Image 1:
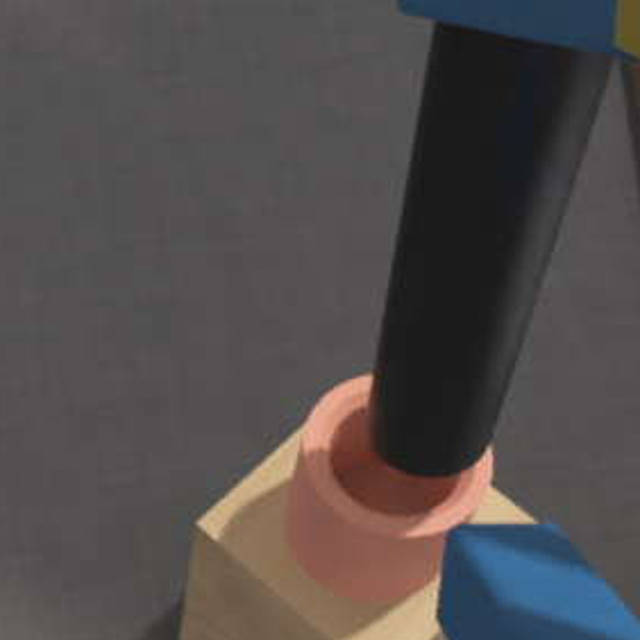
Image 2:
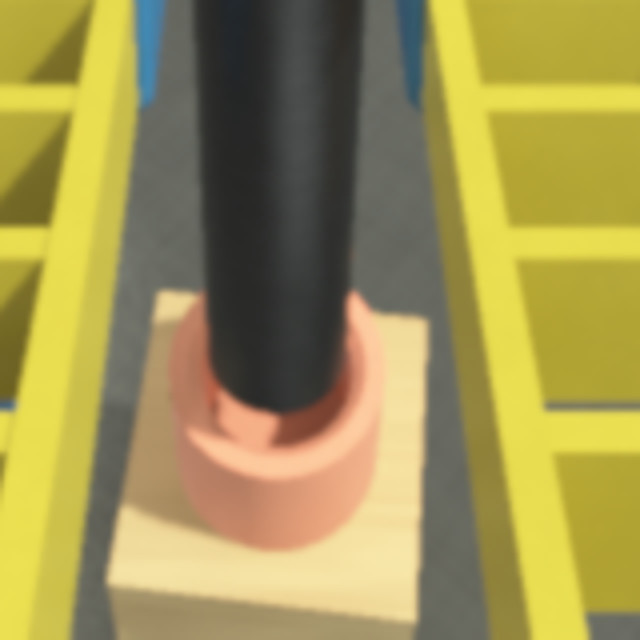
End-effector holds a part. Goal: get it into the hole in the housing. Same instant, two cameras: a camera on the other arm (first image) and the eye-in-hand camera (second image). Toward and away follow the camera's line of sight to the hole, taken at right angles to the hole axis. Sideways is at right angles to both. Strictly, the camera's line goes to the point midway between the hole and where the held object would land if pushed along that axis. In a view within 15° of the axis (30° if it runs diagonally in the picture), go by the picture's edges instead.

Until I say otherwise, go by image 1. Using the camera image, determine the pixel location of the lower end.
(427, 426)
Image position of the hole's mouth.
(397, 452)
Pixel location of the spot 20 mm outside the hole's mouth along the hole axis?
(440, 344)
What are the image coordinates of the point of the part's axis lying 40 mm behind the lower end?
(503, 119)
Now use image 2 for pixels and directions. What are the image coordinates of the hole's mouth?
(276, 364)
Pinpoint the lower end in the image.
(277, 346)
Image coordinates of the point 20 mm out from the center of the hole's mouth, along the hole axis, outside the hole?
(276, 252)
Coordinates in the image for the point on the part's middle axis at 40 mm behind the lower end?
(278, 35)
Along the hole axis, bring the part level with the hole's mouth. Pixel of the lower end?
(277, 384)
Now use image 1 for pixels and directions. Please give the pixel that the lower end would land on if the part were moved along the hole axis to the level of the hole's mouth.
(412, 461)
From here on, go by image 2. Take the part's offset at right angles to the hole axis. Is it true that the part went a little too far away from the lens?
No
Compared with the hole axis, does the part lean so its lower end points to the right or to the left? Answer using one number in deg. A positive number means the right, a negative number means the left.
-0.2
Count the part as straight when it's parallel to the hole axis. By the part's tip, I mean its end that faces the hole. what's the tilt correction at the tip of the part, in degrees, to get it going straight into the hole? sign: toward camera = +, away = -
-5.6°
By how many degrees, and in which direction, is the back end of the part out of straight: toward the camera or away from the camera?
5.6°, away from the camera
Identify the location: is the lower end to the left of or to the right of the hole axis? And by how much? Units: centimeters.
0.00 cm
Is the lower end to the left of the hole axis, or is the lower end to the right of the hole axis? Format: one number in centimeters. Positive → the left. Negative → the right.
0.00
